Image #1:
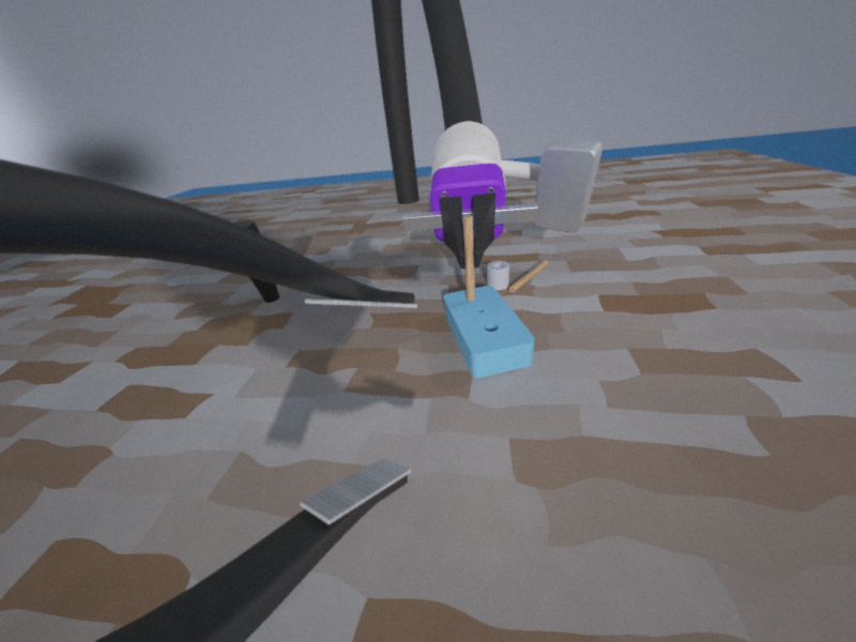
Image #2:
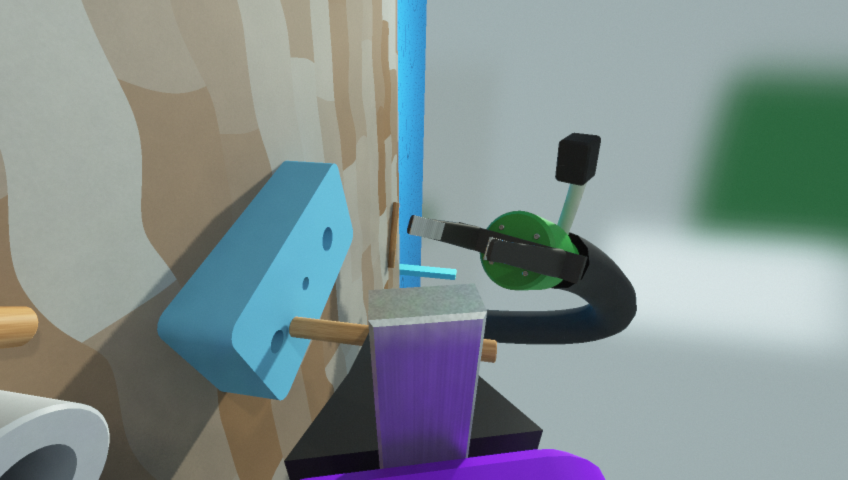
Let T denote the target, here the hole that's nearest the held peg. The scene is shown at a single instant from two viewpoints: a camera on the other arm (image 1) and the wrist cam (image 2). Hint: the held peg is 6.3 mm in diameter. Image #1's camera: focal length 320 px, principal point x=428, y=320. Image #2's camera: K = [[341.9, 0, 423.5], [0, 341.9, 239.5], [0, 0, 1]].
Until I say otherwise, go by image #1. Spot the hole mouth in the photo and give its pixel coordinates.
x=471, y=296

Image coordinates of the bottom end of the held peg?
x=470, y=299

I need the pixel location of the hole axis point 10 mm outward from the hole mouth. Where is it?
x=470, y=284

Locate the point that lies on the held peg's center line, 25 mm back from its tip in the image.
x=469, y=269

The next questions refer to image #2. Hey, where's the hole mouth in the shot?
x=277, y=341

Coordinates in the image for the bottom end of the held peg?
x=293, y=326

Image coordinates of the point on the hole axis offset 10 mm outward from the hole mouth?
x=309, y=345

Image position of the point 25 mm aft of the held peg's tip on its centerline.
x=371, y=336

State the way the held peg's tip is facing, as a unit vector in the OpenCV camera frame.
[-0.99, -0.08, 0.12]

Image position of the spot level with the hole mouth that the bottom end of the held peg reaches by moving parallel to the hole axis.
x=288, y=326

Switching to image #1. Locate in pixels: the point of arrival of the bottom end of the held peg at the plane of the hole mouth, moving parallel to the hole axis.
x=471, y=300

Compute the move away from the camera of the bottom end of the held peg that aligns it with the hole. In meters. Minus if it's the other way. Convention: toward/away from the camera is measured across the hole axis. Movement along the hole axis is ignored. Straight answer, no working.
0.0068

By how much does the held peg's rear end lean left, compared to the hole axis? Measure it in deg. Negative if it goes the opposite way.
0

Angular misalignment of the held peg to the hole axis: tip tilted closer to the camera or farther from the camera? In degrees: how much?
0°
